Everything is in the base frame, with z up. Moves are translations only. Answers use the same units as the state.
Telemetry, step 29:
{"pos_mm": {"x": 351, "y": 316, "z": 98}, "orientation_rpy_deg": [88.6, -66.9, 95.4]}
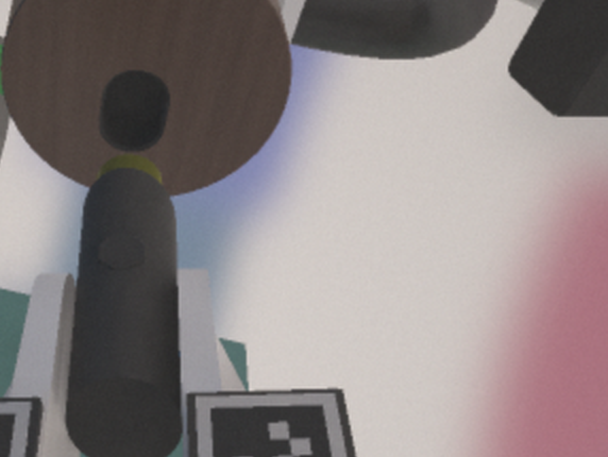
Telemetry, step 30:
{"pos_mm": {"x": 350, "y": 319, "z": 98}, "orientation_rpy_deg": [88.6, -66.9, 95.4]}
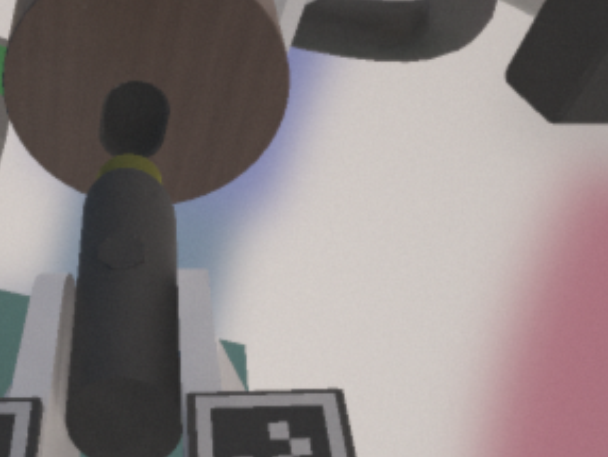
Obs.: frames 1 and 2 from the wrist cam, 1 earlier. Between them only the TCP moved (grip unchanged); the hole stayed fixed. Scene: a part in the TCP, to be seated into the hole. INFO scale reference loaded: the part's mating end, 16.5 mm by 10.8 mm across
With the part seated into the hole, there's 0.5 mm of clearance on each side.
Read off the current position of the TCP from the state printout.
{"x": 350, "y": 319, "z": 98}

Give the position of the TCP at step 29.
{"x": 351, "y": 316, "z": 98}
